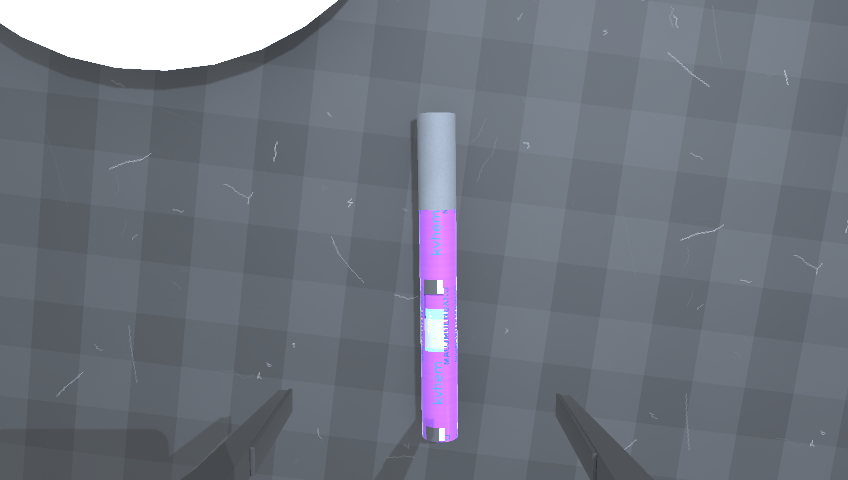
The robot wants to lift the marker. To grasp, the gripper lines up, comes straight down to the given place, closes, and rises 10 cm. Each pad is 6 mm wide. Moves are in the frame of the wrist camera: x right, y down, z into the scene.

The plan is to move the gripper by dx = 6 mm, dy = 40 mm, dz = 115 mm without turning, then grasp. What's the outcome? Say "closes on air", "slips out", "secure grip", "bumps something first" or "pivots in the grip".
secure grip
